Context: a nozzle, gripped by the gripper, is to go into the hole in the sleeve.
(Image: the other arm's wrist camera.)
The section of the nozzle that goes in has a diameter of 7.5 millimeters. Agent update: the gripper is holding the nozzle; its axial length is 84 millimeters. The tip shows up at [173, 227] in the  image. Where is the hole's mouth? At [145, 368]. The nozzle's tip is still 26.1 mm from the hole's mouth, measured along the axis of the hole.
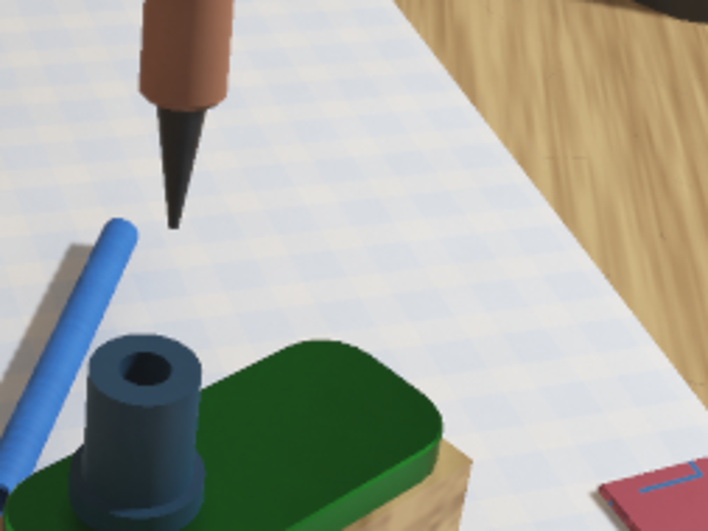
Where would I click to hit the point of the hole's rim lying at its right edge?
[172, 370]
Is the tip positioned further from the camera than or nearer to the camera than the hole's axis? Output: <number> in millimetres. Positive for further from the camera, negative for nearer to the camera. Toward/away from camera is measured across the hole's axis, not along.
0.2
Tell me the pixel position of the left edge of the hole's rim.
[118, 367]
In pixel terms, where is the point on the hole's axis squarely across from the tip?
[156, 227]
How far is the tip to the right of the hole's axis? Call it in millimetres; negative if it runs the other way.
2.5
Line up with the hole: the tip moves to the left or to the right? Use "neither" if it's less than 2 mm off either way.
left
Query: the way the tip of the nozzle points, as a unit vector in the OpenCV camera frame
[-0.09, 0.93, 0.34]
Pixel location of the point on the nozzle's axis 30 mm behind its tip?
[187, 26]
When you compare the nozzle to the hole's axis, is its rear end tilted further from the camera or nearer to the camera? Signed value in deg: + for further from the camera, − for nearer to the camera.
12.2
